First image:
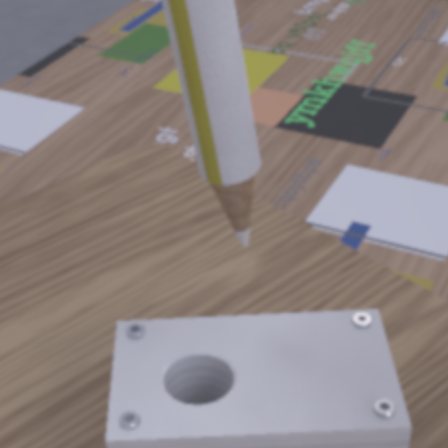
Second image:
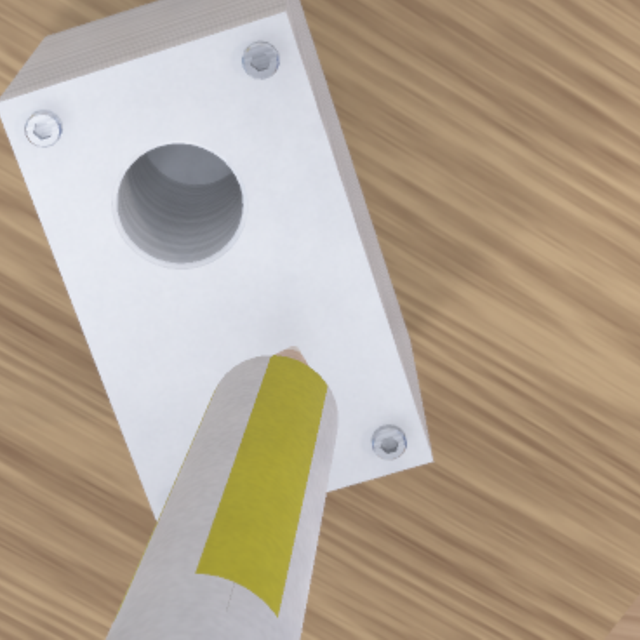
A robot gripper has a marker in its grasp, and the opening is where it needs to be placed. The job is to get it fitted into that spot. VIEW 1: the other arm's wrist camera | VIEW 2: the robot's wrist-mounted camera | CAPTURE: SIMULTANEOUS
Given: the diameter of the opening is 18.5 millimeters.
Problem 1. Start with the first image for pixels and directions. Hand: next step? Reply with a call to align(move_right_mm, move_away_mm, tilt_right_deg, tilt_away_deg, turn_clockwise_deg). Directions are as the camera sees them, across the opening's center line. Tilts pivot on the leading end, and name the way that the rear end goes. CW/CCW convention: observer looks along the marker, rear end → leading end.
align(-13.3, -13.2, 8, 3, 0)
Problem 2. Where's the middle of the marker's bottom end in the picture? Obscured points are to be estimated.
(245, 245)
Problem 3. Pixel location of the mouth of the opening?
(198, 377)
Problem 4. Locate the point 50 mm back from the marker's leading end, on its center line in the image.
(211, 69)
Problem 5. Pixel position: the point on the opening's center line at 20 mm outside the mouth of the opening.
(194, 318)
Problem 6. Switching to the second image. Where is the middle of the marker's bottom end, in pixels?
(293, 351)
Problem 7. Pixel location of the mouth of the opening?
(179, 205)
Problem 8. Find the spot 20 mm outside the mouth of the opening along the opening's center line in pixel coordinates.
(169, 253)
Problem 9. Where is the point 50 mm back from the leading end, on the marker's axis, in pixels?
(244, 513)
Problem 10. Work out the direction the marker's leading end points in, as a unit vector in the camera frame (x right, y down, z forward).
[0.10, -0.15, 0.98]
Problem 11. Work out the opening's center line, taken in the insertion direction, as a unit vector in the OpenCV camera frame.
[0.00, -0.26, 0.96]
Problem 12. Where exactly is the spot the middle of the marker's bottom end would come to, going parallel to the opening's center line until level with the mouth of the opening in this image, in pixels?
(293, 261)
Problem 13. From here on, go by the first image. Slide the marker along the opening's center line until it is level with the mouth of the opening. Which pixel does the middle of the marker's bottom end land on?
(247, 340)
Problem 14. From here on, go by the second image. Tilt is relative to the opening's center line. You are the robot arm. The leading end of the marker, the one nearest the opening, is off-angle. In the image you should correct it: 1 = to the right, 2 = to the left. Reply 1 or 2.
2
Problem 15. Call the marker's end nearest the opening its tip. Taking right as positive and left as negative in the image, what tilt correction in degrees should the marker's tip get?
-6.1°
